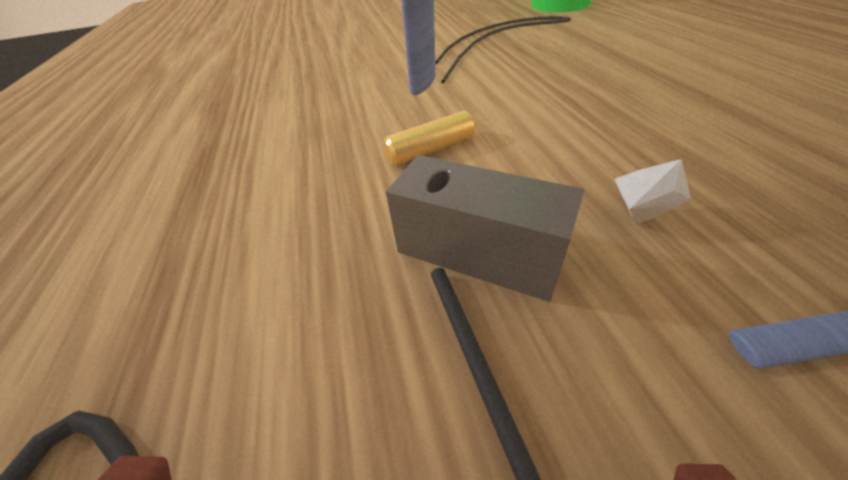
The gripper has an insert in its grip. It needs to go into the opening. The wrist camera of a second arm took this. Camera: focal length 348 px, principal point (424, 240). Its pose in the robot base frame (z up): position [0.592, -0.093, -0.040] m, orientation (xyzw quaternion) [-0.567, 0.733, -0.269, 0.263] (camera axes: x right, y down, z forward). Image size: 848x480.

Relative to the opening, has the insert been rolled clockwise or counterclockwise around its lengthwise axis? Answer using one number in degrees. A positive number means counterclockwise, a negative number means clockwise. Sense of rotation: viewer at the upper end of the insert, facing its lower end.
0

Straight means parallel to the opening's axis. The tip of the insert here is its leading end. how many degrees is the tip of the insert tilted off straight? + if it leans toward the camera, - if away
-11°

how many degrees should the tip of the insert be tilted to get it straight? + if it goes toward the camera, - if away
+11°

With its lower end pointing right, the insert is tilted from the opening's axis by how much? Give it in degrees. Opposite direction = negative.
-2

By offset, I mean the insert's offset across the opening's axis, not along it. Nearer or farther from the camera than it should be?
nearer

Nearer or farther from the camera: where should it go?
farther

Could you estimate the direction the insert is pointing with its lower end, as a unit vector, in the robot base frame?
[0.20, -0.01, -0.98]

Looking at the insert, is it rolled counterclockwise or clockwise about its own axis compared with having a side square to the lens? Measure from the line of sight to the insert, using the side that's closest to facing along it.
Clockwise

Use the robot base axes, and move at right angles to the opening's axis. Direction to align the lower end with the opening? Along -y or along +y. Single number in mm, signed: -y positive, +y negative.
+4

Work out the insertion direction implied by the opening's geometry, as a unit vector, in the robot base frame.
[0.00, 0.00, -1.00]

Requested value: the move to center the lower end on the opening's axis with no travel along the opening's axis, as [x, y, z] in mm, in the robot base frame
[4.3, -4.1, 0.0]
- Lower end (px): (422, 84)
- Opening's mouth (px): (438, 180)
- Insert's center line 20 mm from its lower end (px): (419, 16)
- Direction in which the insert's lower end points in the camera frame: [0.05, 0.54, 0.84]
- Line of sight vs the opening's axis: 54 degrees
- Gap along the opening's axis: 42 mm
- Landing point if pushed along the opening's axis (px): (431, 188)
